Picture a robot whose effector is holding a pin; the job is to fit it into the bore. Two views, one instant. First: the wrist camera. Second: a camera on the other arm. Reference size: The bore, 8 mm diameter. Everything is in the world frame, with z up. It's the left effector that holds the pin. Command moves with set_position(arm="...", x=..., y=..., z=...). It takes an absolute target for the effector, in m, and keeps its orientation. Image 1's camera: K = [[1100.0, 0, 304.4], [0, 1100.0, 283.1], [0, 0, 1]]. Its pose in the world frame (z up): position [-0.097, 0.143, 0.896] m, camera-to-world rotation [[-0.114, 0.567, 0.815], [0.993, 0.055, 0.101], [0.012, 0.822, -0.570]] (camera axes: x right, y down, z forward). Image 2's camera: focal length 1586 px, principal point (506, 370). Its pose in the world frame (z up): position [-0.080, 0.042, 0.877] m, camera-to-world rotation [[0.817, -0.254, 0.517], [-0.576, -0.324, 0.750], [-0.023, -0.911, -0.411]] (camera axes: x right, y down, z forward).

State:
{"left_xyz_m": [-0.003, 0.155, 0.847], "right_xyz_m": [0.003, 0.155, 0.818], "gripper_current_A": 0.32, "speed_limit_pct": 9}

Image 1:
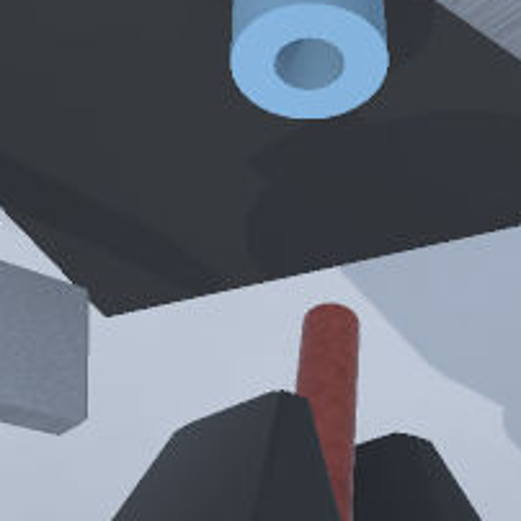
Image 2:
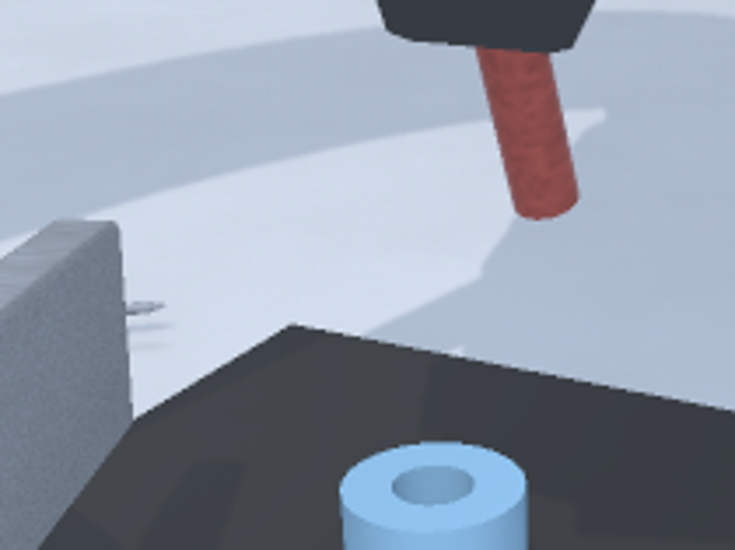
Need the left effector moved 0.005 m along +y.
set_position(arm="left", x=-0.003, y=0.160, z=0.847)
